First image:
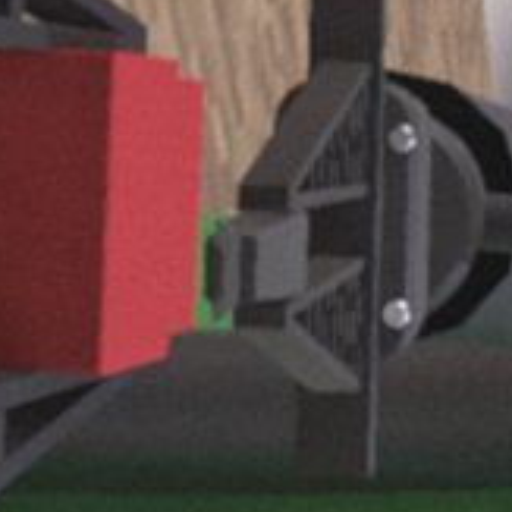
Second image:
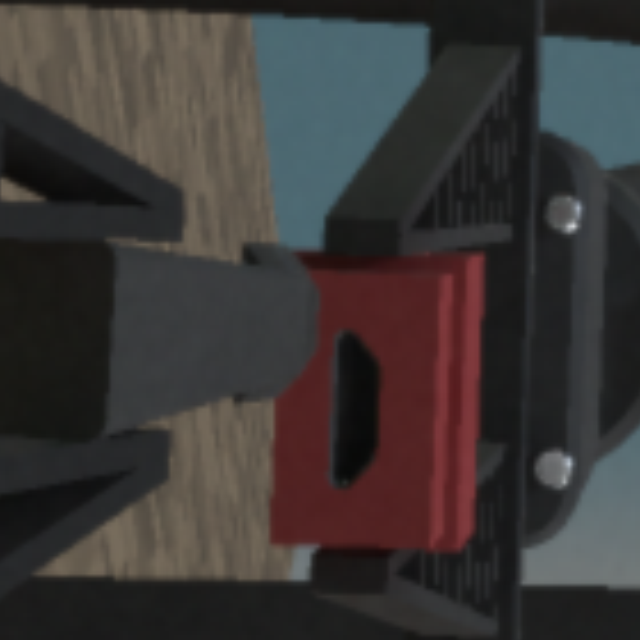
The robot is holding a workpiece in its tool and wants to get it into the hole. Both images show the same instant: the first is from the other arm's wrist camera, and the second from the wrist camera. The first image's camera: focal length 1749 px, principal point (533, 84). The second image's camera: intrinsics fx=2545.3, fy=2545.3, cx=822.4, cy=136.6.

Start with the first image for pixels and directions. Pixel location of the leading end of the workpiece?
(217, 273)
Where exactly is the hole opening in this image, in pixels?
(131, 200)
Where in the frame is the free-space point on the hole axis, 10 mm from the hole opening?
(171, 197)
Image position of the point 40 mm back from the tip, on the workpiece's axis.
(266, 254)
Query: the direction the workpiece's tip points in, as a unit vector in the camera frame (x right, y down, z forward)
[0.02, -0.04, -1.00]
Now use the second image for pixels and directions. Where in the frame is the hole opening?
(355, 409)
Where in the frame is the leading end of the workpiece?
(310, 320)
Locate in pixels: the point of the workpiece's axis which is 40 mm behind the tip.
(79, 335)
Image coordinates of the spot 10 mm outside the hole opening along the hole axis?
(338, 419)
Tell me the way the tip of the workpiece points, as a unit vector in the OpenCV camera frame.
[0.16, 0.05, 0.99]
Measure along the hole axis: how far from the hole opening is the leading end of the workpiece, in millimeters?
25 mm
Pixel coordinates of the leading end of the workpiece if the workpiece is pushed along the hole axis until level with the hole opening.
(355, 307)
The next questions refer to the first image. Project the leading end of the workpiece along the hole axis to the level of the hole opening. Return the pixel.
(124, 292)
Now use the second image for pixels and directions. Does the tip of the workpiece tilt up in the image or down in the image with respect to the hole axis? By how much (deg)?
Down, 1°
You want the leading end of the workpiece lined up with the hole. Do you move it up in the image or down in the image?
Down
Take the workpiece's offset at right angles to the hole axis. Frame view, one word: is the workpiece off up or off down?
up
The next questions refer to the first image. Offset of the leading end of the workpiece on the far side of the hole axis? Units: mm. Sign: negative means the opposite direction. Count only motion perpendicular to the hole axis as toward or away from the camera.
2
